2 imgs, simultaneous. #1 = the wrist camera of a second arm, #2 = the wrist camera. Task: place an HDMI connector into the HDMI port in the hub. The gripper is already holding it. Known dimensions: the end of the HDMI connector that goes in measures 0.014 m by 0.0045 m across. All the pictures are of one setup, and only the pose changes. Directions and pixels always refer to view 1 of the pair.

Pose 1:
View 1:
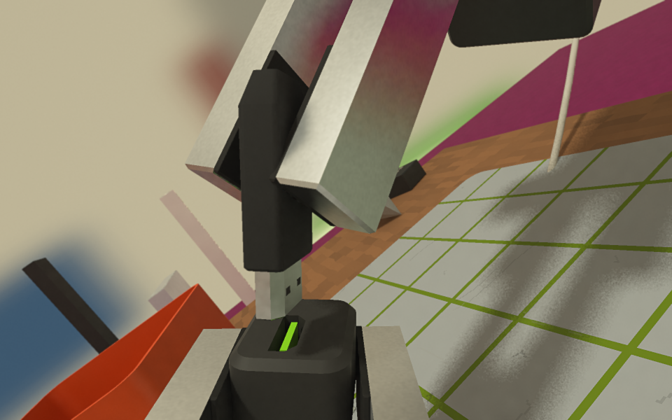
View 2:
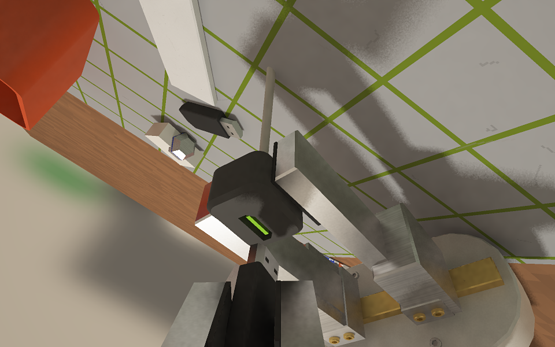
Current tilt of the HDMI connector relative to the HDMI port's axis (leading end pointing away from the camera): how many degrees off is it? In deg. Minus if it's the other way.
-7
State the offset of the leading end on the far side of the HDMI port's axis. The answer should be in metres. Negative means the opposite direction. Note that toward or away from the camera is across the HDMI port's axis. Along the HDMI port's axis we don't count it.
-0.006
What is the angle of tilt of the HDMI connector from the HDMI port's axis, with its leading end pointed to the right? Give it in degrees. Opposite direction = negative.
-1
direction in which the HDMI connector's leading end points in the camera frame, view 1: [0.01, 0.99, 0.11]

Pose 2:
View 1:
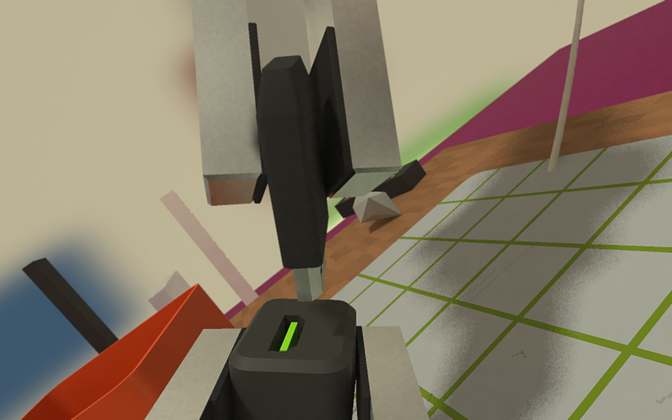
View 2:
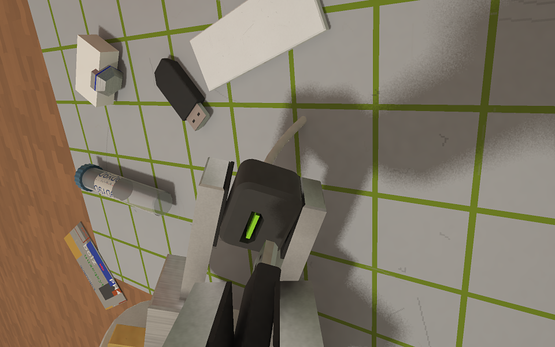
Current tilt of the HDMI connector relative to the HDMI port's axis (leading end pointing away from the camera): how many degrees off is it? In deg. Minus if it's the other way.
14
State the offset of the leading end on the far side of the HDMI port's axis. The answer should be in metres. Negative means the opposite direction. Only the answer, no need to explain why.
0.001
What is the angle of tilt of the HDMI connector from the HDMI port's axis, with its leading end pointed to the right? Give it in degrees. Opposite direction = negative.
6
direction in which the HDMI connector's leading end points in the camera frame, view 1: [0.09, 0.88, 0.47]

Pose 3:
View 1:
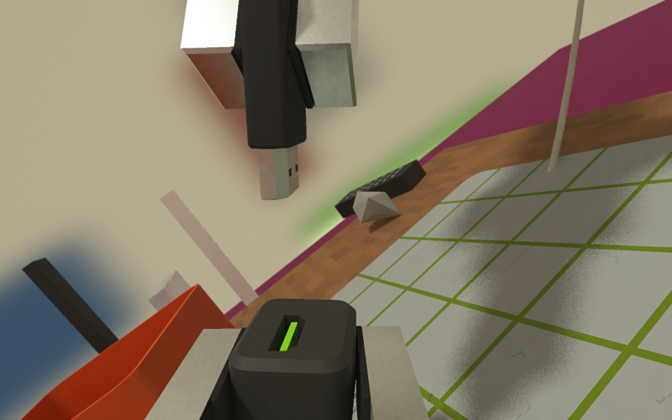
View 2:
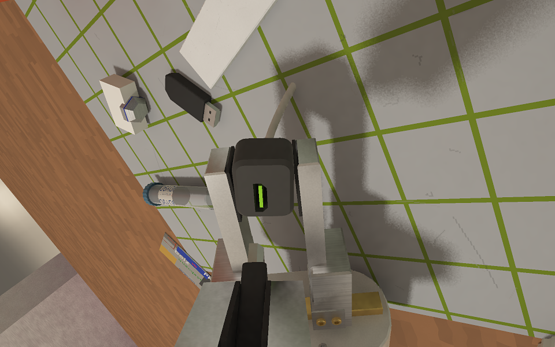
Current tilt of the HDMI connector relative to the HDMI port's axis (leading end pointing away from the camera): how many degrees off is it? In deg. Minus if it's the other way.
0
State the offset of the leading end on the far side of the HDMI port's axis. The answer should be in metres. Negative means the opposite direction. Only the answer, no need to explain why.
0.000
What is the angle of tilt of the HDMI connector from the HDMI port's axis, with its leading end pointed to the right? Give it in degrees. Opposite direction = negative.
0
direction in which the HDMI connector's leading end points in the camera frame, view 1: [0.01, 0.97, 0.22]

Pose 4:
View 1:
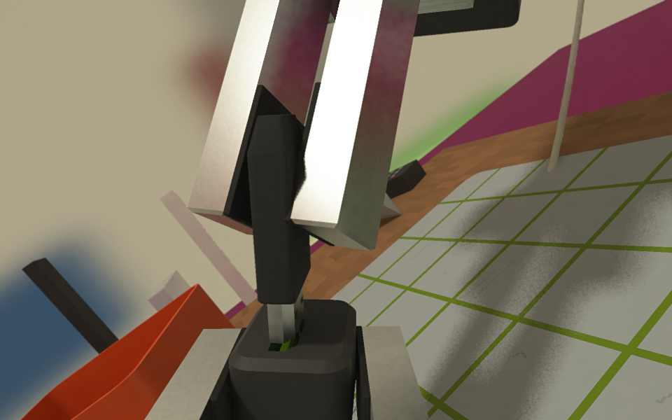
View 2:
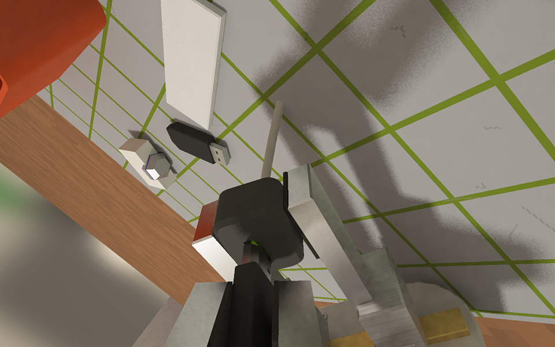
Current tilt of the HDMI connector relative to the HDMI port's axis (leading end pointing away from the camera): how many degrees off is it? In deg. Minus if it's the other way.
0
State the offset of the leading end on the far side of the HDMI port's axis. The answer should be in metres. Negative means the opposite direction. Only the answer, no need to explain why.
0.000
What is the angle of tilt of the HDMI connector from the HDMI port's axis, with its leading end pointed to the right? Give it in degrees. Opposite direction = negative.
0
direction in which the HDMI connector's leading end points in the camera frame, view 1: [0.02, 0.97, 0.23]

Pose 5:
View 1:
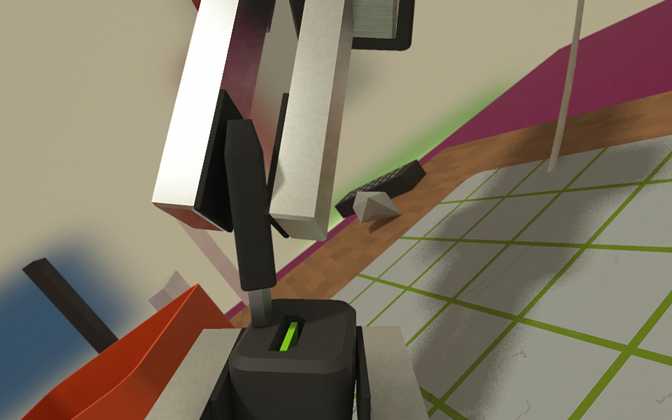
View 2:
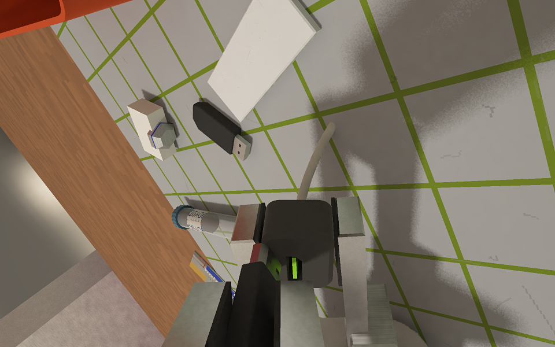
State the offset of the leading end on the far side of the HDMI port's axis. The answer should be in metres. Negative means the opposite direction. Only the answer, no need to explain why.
0.009
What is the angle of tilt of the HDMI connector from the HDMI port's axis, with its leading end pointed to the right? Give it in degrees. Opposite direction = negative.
3
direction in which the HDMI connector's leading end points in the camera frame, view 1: [0.06, 0.97, 0.23]
